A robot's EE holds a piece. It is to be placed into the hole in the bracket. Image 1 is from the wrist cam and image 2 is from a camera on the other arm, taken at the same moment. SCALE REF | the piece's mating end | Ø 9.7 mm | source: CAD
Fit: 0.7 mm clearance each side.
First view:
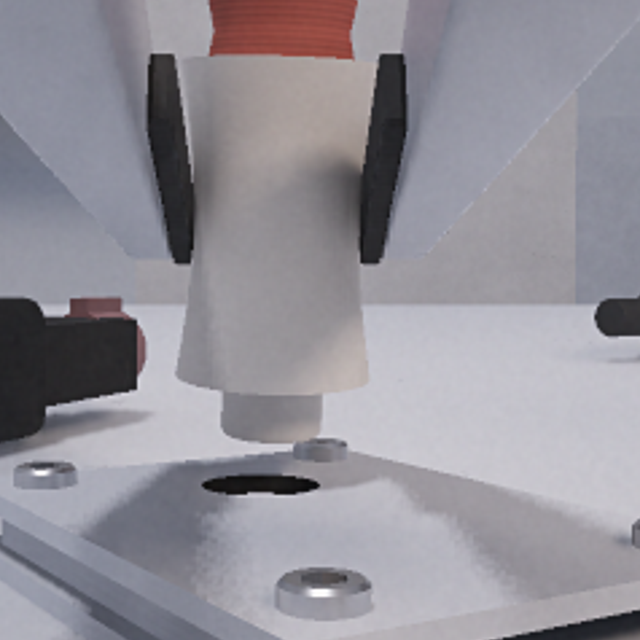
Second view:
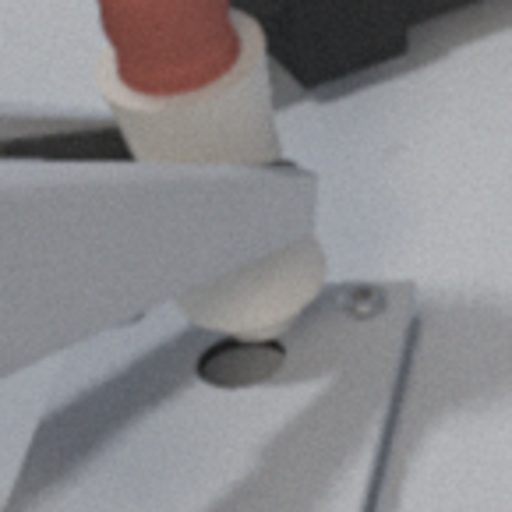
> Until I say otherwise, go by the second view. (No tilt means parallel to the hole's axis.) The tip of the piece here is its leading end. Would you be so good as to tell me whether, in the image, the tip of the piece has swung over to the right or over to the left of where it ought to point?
It has swung 3° over to the right.
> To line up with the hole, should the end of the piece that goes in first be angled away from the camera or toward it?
toward
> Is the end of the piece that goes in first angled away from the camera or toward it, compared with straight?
away
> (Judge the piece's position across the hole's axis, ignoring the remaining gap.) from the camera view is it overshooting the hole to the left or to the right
to the right
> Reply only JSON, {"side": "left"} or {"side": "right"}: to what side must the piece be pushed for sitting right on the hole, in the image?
{"side": "left"}
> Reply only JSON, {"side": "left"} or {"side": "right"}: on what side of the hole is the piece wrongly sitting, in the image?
{"side": "right"}
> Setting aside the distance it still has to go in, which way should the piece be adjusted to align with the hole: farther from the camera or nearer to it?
Nearer
